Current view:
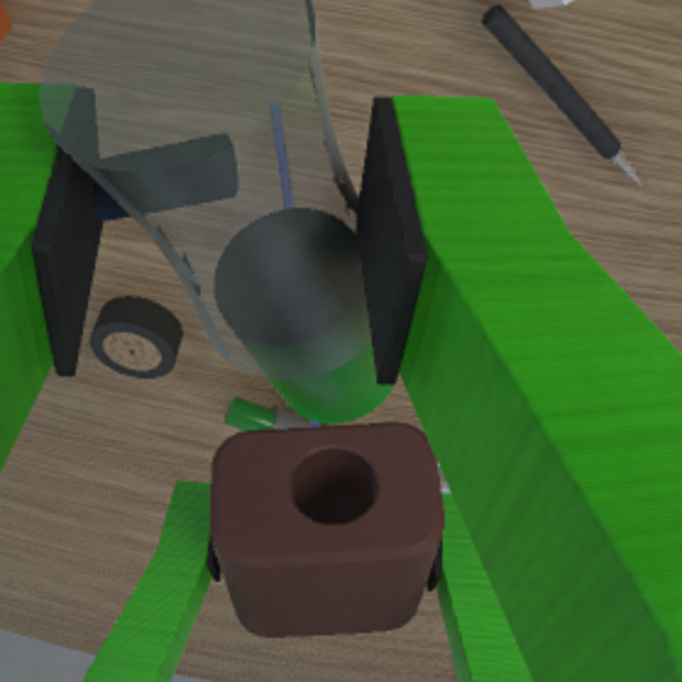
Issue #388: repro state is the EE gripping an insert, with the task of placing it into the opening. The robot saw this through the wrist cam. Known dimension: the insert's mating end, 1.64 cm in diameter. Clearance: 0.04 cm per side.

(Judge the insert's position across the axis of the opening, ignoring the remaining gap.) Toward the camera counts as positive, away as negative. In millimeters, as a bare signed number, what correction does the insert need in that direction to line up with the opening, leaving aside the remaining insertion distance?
-12

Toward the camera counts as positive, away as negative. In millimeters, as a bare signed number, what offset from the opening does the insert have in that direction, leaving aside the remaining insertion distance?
12

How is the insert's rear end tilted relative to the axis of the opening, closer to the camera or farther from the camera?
closer

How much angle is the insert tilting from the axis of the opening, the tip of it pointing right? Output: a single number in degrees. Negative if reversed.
+12

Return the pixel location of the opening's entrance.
(333, 484)

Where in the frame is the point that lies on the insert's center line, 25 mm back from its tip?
(290, 277)

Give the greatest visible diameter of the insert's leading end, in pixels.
120

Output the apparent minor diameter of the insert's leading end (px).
106

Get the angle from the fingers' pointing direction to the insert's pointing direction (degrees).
76

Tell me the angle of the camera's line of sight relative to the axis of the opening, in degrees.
25

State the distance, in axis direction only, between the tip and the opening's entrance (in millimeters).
63

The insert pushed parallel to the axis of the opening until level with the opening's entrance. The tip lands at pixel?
(335, 541)

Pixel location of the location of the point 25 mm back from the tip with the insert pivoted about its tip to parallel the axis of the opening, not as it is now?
(338, 239)

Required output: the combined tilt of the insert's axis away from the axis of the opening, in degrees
16
